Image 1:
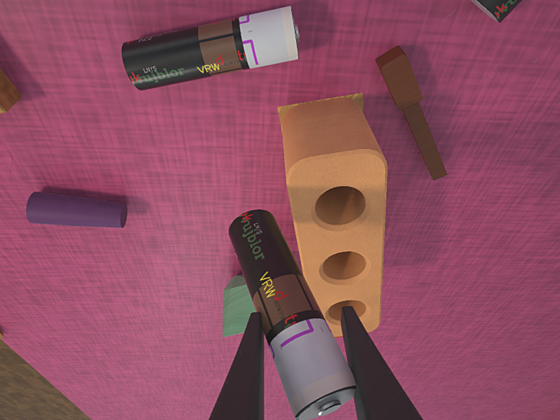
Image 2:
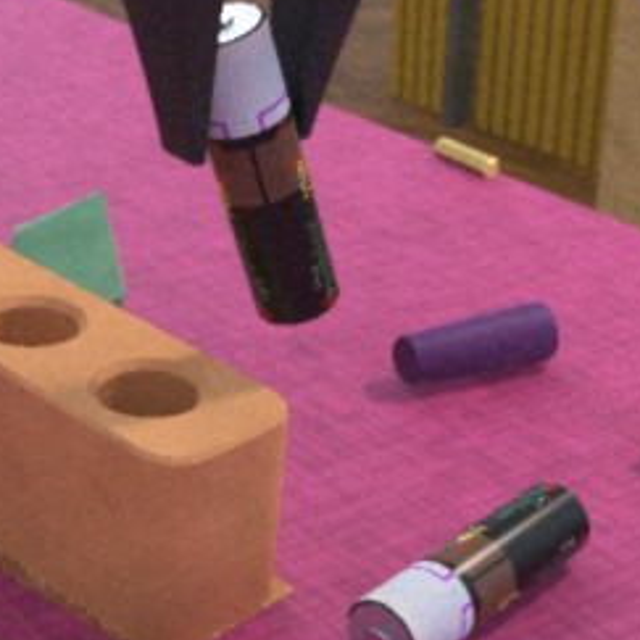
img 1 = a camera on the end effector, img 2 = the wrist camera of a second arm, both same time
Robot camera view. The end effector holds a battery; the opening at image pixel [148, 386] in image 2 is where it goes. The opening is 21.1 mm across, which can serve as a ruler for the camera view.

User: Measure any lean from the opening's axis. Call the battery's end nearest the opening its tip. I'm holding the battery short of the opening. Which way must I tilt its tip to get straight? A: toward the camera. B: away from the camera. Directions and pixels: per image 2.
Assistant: A
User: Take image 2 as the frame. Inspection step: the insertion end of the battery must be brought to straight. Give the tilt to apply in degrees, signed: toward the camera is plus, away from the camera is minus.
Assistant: 8°
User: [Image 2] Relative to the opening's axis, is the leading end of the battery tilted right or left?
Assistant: Right
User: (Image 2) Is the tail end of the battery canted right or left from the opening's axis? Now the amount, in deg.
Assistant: 18° left
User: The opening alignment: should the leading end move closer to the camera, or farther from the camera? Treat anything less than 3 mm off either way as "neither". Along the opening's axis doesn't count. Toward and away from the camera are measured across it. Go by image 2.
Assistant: Closer
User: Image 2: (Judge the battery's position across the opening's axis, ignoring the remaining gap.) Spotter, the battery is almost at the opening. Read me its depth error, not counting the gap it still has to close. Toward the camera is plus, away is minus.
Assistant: -20 mm
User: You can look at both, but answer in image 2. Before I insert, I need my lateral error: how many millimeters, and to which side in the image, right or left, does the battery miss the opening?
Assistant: 30 mm, right
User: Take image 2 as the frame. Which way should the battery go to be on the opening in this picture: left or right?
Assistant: left
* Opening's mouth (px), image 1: (341, 209)
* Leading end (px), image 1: (251, 226)
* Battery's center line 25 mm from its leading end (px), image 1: (274, 279)
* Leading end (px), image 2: (298, 301)
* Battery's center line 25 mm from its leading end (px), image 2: (269, 203)
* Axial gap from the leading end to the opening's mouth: 12 mm
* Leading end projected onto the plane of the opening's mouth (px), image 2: (293, 351)
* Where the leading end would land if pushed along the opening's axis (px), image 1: (252, 205)
